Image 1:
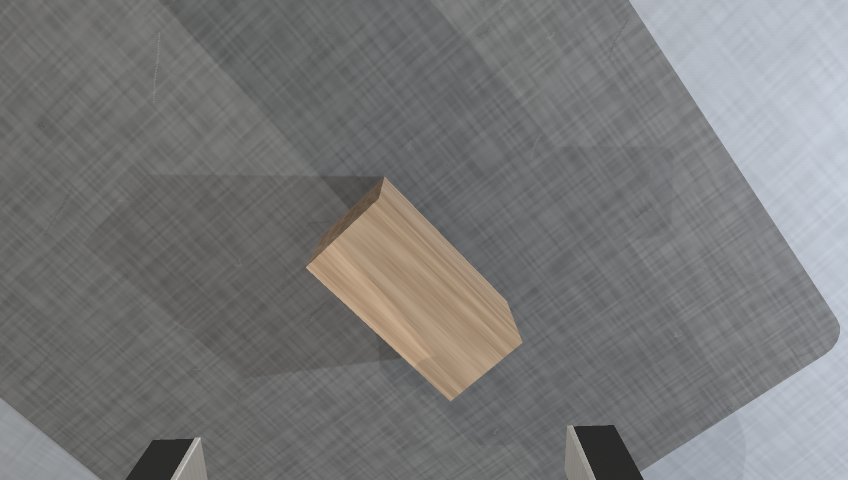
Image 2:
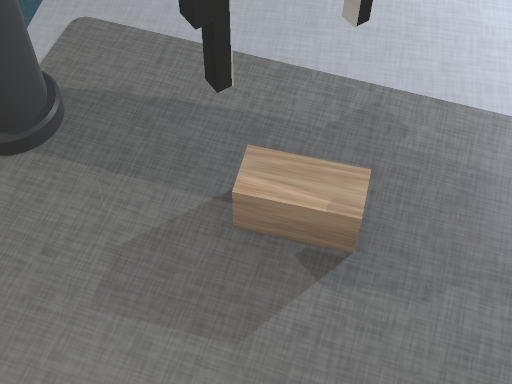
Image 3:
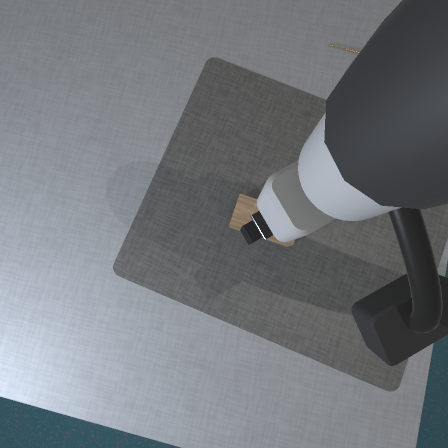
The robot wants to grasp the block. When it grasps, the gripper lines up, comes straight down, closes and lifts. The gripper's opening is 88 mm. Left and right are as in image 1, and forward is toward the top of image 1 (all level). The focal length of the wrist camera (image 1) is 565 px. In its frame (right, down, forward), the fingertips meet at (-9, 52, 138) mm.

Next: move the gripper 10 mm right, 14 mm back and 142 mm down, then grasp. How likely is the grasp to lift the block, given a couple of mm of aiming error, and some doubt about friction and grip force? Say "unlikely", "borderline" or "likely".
likely
